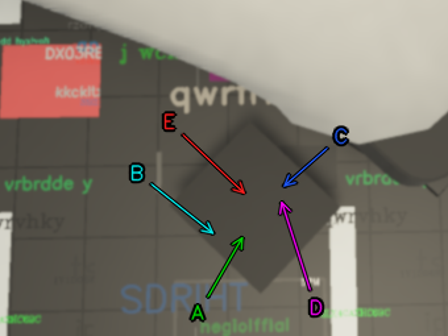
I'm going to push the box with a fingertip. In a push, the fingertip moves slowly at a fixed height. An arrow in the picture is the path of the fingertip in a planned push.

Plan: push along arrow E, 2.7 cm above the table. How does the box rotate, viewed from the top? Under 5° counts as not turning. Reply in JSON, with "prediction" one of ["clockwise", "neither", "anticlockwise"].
{"prediction": "neither"}
